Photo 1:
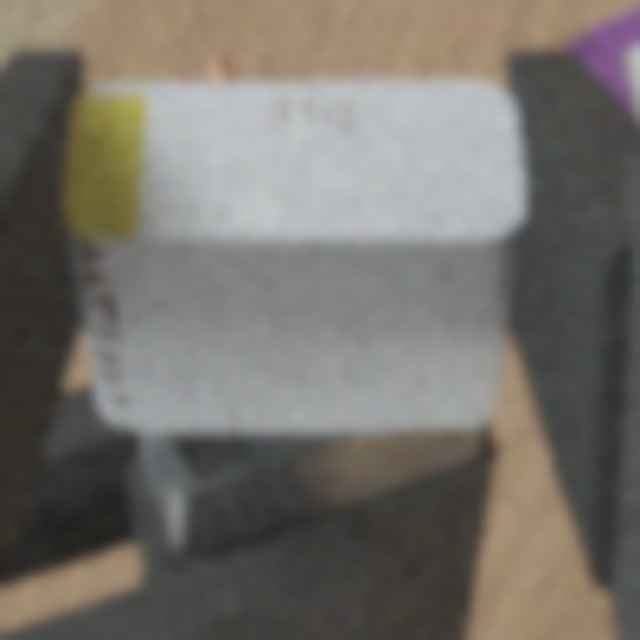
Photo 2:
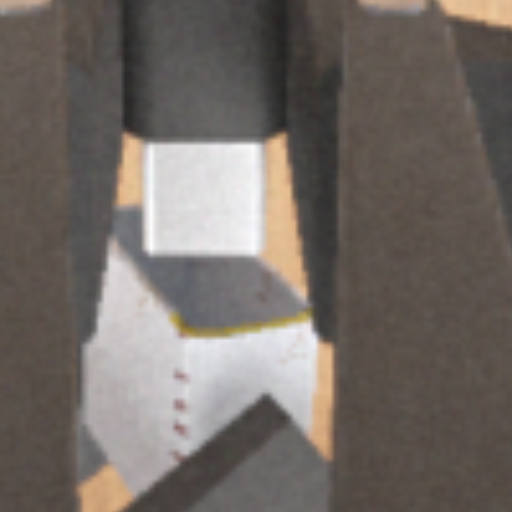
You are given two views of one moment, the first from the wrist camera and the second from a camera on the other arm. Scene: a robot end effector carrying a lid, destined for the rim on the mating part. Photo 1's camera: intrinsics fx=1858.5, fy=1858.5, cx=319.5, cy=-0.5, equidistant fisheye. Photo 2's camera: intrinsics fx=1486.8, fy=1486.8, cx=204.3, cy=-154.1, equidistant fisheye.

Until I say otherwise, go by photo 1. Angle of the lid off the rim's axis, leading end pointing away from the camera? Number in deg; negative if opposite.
2
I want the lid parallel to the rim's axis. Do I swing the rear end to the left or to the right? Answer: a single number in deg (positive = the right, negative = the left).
0
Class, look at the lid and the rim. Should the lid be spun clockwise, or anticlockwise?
anticlockwise
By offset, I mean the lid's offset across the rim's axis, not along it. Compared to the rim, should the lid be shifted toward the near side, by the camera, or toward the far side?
Toward the far side, 1.6 mm.
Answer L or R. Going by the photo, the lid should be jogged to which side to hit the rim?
R
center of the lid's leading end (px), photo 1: x=297, y=357
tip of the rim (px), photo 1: x=313, y=388
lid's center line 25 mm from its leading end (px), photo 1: x=294, y=168
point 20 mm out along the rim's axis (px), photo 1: x=314, y=244
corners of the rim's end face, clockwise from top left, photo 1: x=128, y=390, x=440, y=285, x=498, y=383, x=176, y=498
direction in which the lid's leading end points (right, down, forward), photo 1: [0.00, 0.69, 0.72]
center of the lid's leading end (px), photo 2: x=195, y=259
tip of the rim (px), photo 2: x=204, y=190
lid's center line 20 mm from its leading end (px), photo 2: x=189, y=425
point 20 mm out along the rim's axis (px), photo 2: x=204, y=360
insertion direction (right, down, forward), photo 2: [0.00, -0.98, -0.18]
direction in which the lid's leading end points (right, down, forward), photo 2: [0.03, -0.99, -0.16]
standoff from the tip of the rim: 7.0 mm
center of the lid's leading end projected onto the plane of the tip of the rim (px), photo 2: x=194, y=197
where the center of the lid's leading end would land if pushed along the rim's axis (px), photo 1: x=298, y=404
